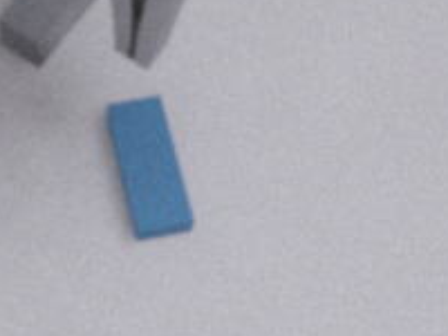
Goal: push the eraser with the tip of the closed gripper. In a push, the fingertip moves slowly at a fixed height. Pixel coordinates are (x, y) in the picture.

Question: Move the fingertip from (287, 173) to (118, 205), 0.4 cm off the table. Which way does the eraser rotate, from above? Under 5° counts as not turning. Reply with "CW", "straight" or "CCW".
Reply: CW
